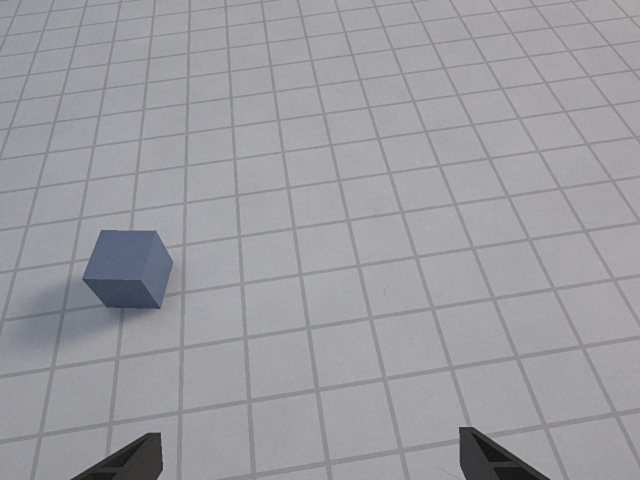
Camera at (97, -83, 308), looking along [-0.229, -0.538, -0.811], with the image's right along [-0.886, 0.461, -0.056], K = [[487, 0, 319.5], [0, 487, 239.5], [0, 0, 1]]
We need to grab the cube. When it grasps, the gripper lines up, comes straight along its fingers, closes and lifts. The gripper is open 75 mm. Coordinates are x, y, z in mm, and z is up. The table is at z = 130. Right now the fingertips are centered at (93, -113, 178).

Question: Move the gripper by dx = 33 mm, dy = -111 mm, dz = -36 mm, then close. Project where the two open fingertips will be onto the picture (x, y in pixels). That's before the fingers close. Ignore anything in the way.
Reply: (39, 261) and (214, 256)

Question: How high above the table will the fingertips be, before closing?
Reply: 12 mm

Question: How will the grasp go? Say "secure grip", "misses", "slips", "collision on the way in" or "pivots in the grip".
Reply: secure grip

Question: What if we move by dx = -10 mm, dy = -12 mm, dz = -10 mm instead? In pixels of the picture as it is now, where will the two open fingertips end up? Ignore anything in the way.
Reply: (192, 402) and (453, 396)

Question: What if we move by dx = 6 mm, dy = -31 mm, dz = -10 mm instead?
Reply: (123, 371) and (371, 365)

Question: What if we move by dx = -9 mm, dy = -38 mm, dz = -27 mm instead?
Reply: (179, 351) and (397, 346)

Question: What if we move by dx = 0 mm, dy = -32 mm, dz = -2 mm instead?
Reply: (133, 351) and (390, 345)

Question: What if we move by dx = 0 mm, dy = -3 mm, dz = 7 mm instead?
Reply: (149, 432) and (456, 427)
